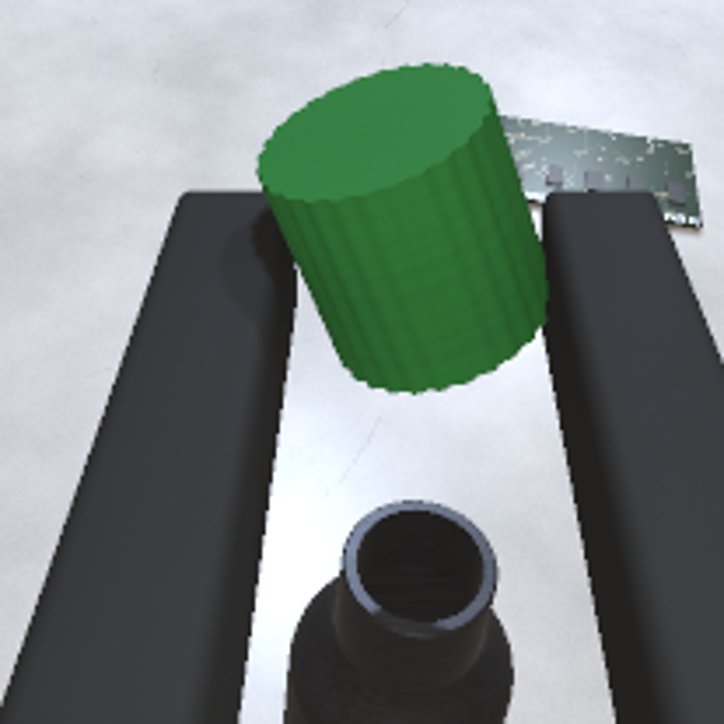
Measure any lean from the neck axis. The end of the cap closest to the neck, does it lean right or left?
It leans right.
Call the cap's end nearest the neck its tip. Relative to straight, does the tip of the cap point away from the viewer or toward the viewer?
toward
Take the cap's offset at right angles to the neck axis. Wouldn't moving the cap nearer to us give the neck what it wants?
Yes
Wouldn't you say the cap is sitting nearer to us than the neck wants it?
No
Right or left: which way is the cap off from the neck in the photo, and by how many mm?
Left, 2.6 mm
